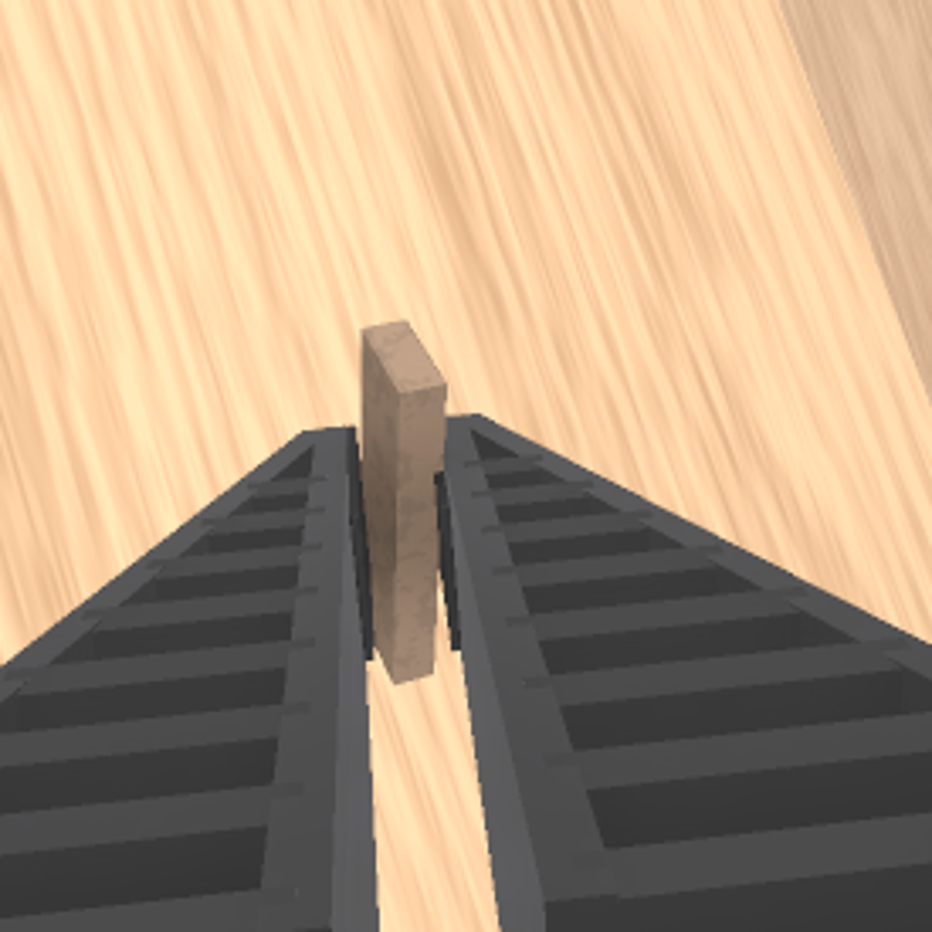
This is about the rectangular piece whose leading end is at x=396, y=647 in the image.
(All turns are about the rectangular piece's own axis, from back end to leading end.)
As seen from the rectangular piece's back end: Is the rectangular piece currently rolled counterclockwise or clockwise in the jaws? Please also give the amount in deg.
Counterclockwise, 16.0 degrees
